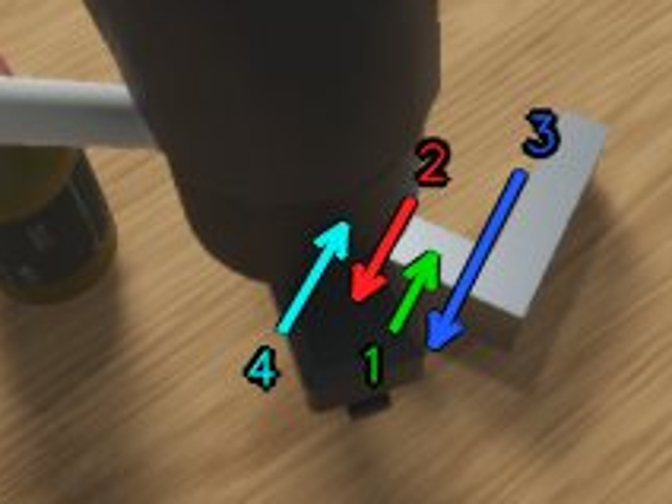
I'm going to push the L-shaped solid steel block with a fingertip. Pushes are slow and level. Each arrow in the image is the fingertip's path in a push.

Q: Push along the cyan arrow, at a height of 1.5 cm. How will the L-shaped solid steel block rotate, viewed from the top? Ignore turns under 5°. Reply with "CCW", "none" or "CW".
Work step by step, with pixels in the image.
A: The push goes from (283, 329) to (343, 226).
In the image, it goes mostly up.
The center of mass is at (483, 242).
The push's line passes left of the center of mass.
Pushing up, left of the center of mass, turns it clockwise.
Answer: CW
